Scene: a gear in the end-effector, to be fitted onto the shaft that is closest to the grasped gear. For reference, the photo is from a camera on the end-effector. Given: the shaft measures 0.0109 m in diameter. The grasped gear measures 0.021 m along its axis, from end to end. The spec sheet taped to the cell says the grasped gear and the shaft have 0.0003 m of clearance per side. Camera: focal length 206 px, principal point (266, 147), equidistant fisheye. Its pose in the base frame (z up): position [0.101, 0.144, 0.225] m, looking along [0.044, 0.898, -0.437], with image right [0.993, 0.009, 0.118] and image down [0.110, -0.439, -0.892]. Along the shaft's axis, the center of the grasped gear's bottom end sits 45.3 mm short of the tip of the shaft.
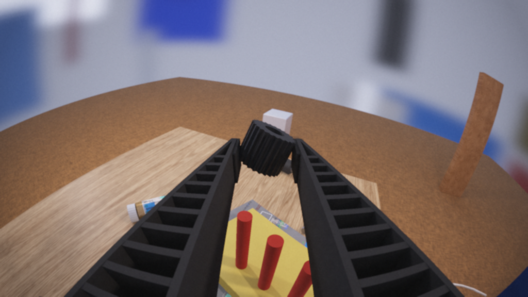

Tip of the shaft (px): (244, 216)
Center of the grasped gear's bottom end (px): (258, 163)
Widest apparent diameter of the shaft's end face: 16 px
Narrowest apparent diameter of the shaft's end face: 11 px
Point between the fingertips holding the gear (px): (266, 152)
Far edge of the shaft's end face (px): (245, 210)
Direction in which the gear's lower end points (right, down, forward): [-0.43, 0.86, 0.27]
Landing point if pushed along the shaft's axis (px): (251, 219)
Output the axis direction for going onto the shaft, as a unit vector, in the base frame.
[0.00, 0.00, -1.00]
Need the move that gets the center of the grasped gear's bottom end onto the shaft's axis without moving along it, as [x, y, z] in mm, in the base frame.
[-5.1, 2.7, 0.0]
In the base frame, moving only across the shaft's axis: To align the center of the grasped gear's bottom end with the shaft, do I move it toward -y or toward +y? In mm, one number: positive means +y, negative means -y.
3
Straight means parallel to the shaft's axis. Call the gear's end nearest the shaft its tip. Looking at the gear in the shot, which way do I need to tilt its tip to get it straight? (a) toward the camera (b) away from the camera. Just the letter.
b
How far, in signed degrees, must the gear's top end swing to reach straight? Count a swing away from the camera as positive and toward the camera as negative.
-8.0°
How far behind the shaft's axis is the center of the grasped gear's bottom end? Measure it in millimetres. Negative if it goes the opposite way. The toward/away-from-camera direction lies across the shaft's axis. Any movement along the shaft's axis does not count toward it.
-3
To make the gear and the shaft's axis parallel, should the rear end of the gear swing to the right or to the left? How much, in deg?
19.0° left
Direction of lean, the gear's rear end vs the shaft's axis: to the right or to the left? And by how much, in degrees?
19.0° right
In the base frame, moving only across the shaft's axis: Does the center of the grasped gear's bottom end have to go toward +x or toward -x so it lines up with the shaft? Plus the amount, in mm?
5 mm -x
